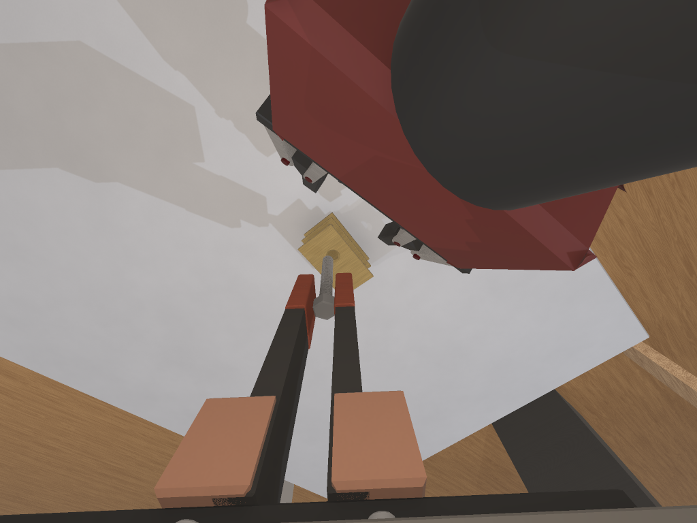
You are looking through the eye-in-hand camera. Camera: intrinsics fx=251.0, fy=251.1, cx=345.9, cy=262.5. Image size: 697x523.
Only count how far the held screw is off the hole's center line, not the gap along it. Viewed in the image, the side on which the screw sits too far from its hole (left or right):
Left
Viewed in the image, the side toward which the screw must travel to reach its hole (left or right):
Right
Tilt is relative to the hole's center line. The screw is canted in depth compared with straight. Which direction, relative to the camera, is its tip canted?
Toward the camera
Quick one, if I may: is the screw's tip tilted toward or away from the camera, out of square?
Toward
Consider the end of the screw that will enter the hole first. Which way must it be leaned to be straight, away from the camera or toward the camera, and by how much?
Away from the camera, 5°
